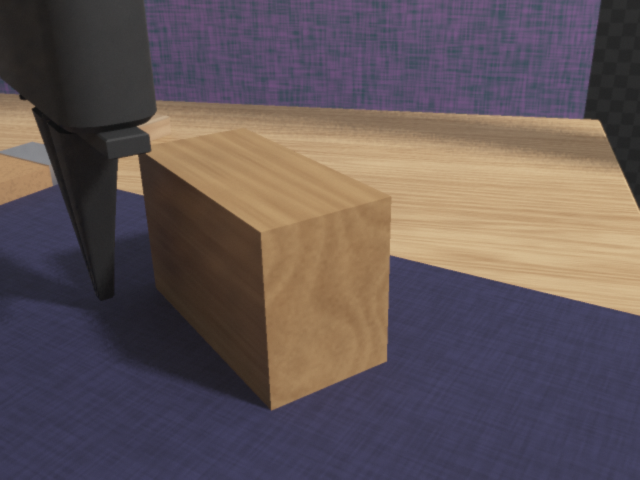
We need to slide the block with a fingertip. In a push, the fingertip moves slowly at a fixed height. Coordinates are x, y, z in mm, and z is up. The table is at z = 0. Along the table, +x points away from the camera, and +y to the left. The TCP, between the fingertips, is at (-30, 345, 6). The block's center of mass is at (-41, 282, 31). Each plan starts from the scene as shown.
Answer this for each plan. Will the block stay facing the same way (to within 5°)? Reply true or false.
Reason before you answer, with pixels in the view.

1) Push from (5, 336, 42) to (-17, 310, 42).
Center of mass: (255, 249)
Path: (135, 181) to (189, 199)
The line of the push goes through the center of mass.
That leaves almost no lever to turn it.
Answer: true

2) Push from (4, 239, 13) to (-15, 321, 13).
Center of mass: (255, 249)
Path: (365, 240) to (171, 261)
Looking along the push, its line passes 34 mm right of the center of mass.
Pushing on the right turns it counterclockwise.
Answer: false

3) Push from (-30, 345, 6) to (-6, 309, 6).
Center of mass: (255, 249)
Path: (105, 297) to (204, 268)
Looking along the push, its line passes 44 mm left of the center of mass.
Pushing on the left turns it clockwise.
Answer: false

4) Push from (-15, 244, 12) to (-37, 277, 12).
Center of mass: (255, 249)
Path: (356, 261) to (273, 288)
The line of the push goes through the center of mass.
That leaves almost no lever to turn it.
Answer: true

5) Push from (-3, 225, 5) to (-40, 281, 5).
Center of mass: (255, 249)
Path: (397, 263) to (262, 309)
The line of the push goes through the center of mass.
That leaves almost no lever to turn it.
Answer: true

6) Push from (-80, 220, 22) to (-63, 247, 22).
Center of mass: (255, 249)
Path: (439, 323) to (354, 298)
The line of the push goes through the center of mass.
That leaves almost no lever to turn it.
Answer: true
